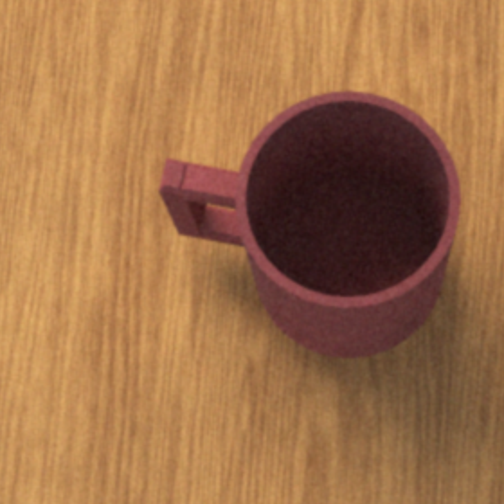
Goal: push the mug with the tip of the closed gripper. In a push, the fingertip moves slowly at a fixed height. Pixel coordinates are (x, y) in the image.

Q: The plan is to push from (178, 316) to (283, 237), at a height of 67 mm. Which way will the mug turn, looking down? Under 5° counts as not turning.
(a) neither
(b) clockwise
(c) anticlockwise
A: a
